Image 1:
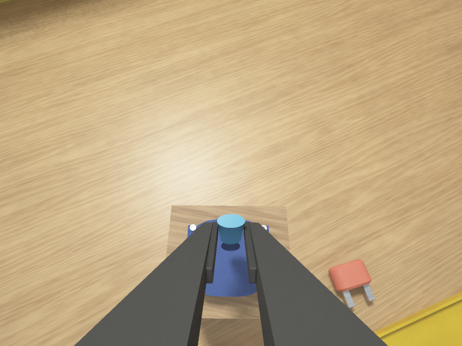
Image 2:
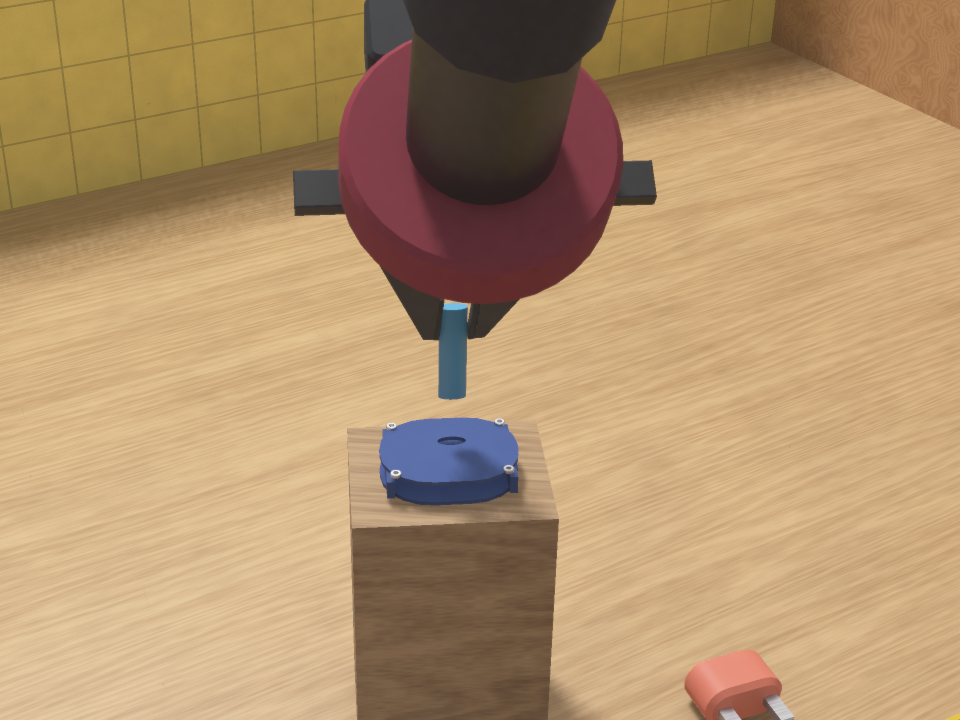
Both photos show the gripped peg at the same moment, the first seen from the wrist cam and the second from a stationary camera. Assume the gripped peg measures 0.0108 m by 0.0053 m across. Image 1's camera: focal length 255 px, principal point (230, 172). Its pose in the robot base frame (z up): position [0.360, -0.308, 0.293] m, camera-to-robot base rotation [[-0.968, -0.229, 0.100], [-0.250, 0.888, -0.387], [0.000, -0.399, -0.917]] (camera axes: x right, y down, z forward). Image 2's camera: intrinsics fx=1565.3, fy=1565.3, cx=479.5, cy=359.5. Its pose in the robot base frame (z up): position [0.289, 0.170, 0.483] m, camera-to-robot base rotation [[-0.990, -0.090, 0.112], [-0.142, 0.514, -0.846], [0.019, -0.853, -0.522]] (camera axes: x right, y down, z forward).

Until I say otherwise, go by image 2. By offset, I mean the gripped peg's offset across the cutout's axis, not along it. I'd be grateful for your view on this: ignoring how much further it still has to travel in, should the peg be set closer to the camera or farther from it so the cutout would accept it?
closer
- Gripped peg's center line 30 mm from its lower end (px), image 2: (453, 327)
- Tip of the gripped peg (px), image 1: (230, 239)
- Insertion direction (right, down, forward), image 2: [-0.02, 0.85, 0.52]
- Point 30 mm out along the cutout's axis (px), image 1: (230, 237)
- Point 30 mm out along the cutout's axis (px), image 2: (452, 375)
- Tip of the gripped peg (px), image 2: (452, 396)
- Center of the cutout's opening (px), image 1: (230, 246)
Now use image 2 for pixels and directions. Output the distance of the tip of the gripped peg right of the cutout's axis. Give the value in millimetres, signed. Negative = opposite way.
0.0
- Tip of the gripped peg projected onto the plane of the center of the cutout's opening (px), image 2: (451, 439)
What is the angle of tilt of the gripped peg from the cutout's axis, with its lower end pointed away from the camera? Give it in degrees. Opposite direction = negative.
-1
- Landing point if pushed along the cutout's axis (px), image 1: (230, 244)
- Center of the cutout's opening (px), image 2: (451, 440)
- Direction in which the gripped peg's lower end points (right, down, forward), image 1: [0.00, 0.41, 0.91]
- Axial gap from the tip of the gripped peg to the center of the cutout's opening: 20.1 mm
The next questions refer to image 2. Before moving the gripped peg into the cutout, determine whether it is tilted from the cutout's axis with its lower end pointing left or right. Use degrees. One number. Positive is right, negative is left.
0
